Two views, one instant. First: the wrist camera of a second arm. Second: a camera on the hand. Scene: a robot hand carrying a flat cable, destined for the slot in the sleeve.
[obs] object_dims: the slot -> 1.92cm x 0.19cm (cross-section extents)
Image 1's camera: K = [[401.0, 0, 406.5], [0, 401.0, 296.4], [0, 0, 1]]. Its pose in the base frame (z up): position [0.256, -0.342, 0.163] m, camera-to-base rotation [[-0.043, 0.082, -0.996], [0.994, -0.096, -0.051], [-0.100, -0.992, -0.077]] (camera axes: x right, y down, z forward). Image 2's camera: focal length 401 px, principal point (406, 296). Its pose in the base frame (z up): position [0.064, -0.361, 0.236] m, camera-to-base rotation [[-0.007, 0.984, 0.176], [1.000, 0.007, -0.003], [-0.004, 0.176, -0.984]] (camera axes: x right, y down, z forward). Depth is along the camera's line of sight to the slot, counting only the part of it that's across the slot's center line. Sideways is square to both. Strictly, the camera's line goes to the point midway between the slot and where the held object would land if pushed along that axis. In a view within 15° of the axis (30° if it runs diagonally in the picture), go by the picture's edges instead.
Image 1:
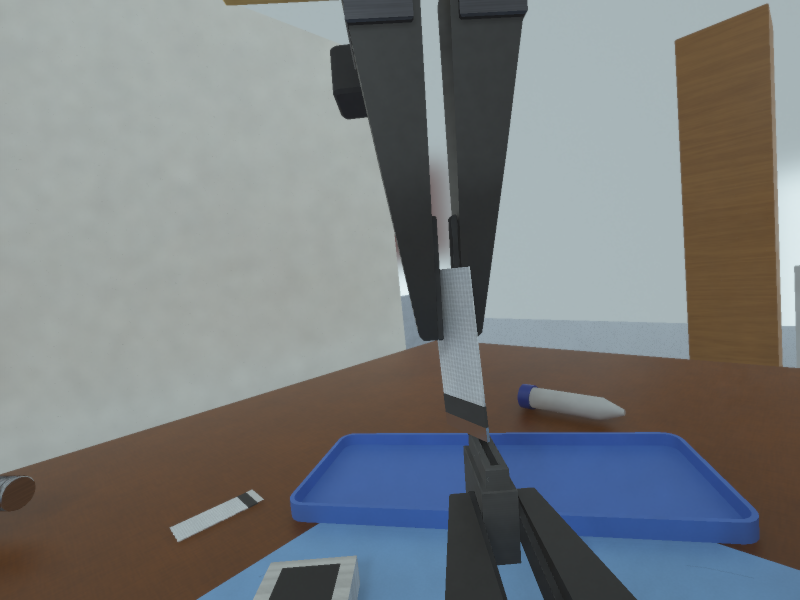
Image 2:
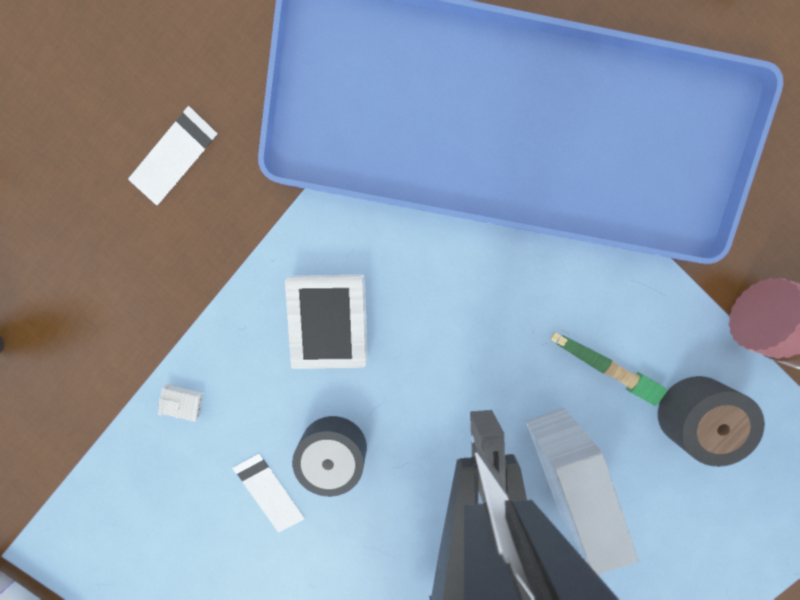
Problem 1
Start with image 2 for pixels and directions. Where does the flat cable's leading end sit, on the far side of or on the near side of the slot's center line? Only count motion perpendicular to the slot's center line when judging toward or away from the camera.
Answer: Near side

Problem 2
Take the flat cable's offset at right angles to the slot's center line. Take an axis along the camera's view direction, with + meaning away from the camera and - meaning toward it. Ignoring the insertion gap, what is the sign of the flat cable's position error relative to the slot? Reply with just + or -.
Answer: -

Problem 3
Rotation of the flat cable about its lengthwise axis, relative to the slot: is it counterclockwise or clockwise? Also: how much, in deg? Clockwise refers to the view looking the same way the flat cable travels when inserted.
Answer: Counterclockwise, 30°

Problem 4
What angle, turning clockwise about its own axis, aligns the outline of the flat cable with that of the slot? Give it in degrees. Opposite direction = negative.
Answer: 30

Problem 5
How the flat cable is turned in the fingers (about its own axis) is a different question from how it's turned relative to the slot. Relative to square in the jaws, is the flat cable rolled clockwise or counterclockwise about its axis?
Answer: Counterclockwise

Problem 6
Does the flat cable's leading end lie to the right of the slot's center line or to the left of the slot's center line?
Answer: Left

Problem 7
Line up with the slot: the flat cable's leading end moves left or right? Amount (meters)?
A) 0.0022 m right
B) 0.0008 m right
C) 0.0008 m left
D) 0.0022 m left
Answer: B

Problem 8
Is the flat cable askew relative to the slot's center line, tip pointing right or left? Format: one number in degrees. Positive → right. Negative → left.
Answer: 3

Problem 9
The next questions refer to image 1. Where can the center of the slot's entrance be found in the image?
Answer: (486, 447)

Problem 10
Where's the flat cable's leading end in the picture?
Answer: (467, 432)

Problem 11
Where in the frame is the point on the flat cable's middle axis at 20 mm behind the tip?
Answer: (459, 365)

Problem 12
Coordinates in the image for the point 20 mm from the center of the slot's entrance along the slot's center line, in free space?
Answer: (482, 375)

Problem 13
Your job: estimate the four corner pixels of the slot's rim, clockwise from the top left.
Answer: (475, 433), (482, 432), (498, 464), (491, 464)

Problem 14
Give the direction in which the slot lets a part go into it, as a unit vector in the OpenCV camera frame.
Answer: [0.07, 1.00, 0.07]

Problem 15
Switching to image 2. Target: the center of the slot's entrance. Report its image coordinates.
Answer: (496, 477)

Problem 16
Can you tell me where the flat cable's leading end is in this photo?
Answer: (486, 457)

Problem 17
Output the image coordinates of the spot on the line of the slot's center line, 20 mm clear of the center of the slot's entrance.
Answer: (513, 519)

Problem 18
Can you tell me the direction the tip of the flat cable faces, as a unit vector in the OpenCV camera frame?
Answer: [0.03, -0.18, 0.98]

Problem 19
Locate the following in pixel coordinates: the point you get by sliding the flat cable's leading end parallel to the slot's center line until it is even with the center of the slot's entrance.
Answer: (485, 455)

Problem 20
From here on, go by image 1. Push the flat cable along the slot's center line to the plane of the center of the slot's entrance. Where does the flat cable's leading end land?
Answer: (467, 435)

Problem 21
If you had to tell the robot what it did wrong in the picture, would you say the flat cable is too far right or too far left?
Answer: I'd say it's too far left.

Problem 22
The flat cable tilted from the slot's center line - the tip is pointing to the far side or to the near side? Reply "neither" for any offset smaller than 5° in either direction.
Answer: neither
